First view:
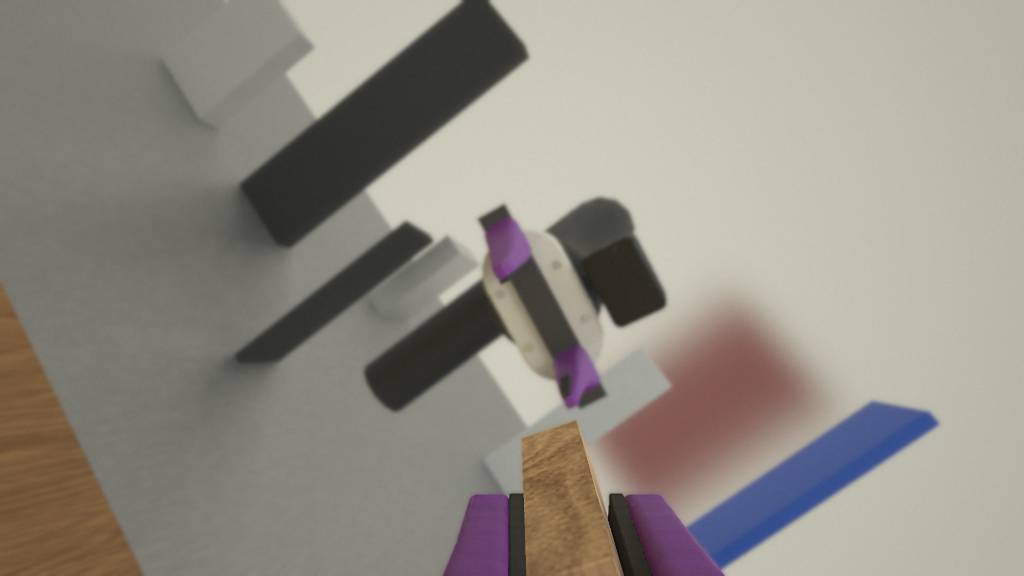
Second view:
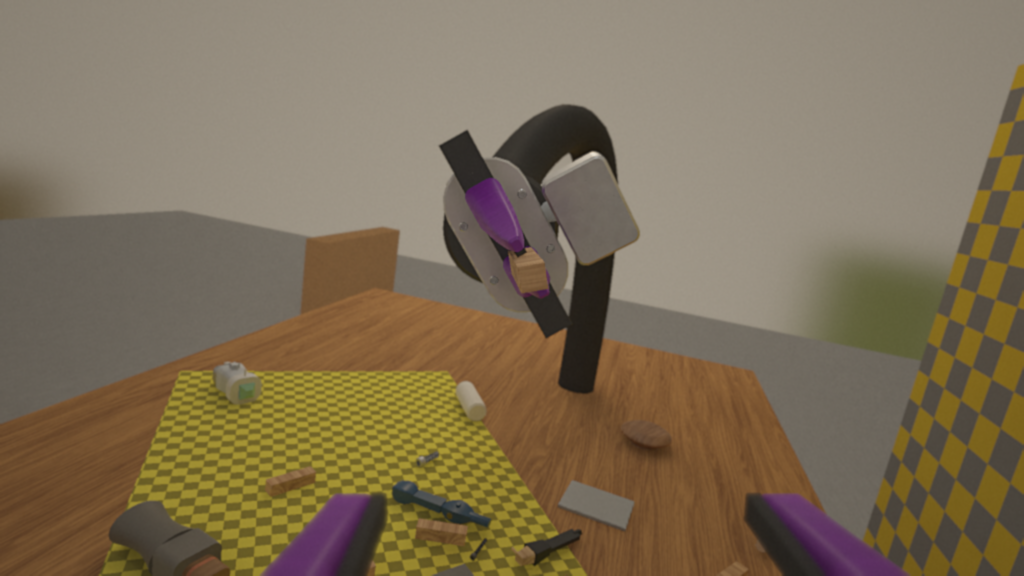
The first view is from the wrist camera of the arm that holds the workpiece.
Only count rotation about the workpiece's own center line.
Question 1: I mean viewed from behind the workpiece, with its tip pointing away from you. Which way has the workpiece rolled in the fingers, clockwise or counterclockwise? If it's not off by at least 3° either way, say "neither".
Counterclockwise
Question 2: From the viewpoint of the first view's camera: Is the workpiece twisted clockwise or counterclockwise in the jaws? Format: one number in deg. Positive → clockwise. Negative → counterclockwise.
-20
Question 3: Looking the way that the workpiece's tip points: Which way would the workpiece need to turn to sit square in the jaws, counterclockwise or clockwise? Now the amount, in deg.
Clockwise, 20°
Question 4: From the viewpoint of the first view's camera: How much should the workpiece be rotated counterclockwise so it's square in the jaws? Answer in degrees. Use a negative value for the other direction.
-20
